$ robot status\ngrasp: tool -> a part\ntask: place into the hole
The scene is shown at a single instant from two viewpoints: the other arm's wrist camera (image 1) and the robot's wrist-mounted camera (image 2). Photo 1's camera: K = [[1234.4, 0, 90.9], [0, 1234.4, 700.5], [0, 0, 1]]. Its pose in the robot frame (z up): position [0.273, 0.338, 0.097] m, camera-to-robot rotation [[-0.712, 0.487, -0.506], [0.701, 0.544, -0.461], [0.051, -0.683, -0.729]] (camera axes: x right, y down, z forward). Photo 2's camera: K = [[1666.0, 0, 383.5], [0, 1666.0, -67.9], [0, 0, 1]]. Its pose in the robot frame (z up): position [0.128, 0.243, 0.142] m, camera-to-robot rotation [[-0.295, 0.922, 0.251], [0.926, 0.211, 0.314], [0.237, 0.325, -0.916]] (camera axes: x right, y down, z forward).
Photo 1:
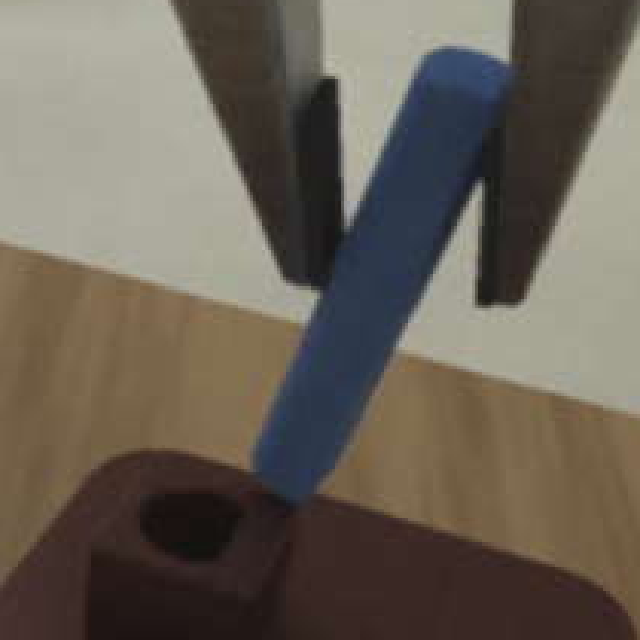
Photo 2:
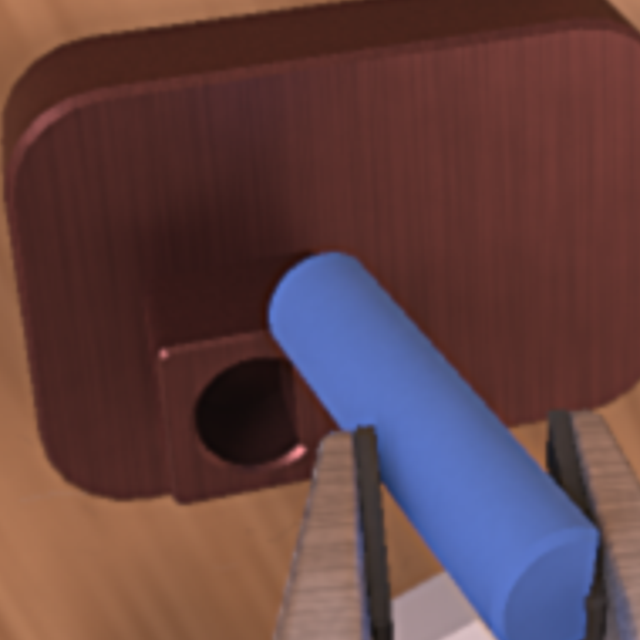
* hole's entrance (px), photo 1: x=198, y=521
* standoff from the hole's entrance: 0.7 mm
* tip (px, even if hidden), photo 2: x=320, y=301
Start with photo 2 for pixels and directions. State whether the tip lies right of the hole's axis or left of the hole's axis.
right
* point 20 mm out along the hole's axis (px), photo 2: x=306, y=583
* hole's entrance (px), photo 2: x=258, y=415
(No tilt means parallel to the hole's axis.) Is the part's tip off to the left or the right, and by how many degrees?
The left, 11°
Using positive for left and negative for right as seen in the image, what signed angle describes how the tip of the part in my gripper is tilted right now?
11°
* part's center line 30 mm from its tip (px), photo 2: x=500, y=524
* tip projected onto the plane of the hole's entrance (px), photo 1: x=293, y=480
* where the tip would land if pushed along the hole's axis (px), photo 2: x=318, y=297
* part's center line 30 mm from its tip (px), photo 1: x=436, y=175
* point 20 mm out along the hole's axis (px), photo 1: x=228, y=319
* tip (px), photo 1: x=294, y=474
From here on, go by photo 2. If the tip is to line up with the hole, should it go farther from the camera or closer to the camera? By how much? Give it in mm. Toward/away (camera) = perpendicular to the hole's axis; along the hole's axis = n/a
farther, 8.8 mm
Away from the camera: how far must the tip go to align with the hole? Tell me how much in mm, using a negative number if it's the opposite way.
+8.8
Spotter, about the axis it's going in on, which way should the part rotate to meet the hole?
Counterclockwise
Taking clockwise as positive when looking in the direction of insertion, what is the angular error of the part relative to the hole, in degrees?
8°
